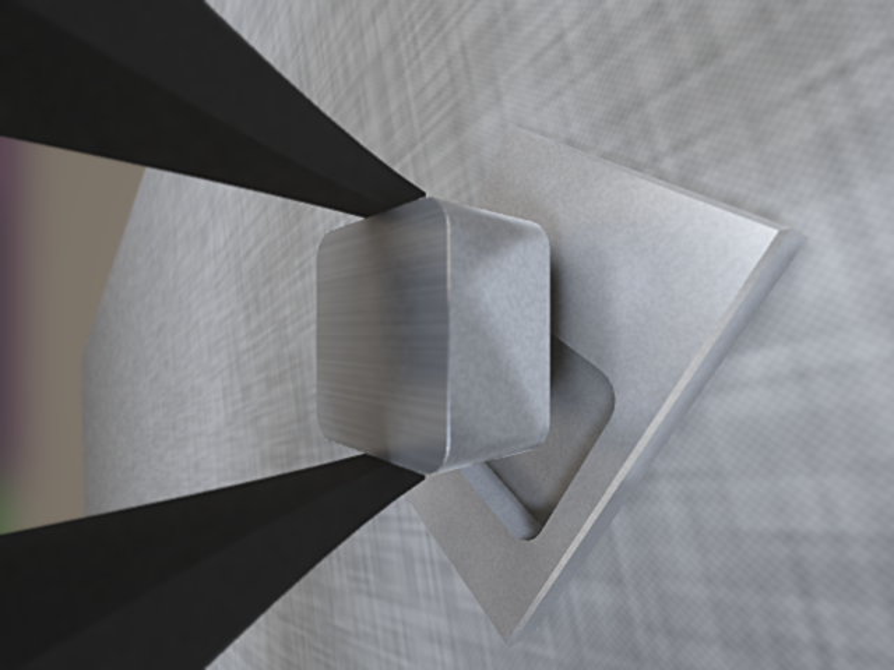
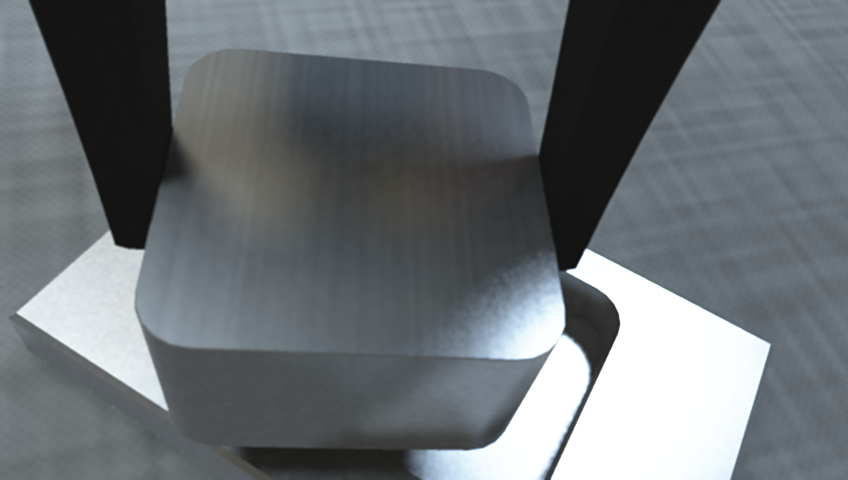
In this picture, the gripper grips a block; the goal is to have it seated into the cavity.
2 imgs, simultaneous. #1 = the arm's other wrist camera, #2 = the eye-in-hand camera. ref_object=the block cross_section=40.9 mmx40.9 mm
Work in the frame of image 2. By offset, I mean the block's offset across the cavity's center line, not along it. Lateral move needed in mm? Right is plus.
15.6 mm

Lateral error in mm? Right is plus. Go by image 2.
-15.6 mm

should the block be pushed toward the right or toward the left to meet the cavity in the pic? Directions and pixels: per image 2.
toward the right

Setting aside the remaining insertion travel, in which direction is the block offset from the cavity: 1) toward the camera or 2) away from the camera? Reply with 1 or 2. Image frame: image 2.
1

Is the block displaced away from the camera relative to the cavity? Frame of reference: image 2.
No

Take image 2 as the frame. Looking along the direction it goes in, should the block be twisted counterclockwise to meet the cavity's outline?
No.
